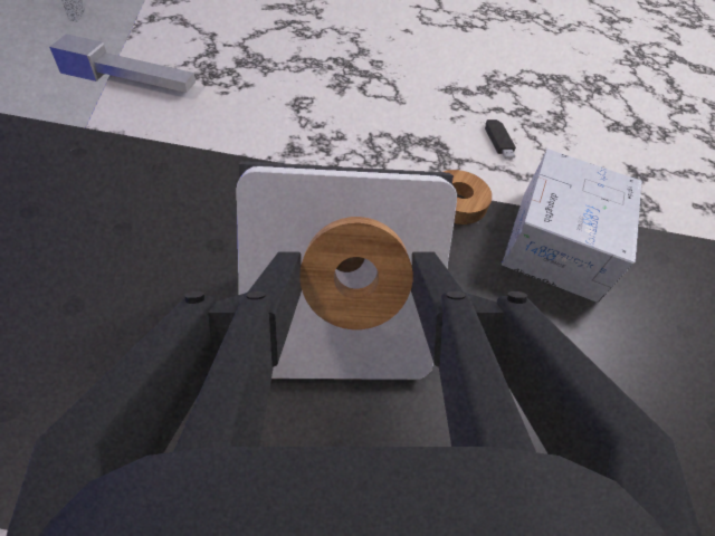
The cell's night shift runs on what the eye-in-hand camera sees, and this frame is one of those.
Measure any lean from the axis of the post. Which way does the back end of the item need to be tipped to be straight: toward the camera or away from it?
The back end needs to be tipped away from the camera.
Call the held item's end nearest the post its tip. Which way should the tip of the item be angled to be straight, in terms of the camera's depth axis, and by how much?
Toward the camera, 4°
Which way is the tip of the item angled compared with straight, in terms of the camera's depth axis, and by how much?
Away from the camera, 4°
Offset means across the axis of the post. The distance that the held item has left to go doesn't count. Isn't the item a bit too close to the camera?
No
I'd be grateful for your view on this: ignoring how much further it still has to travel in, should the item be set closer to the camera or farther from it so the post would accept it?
closer
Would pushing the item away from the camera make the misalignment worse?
Yes
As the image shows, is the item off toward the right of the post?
Yes
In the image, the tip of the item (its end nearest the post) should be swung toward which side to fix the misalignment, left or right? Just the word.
left
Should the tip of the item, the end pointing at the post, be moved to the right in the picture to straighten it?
No
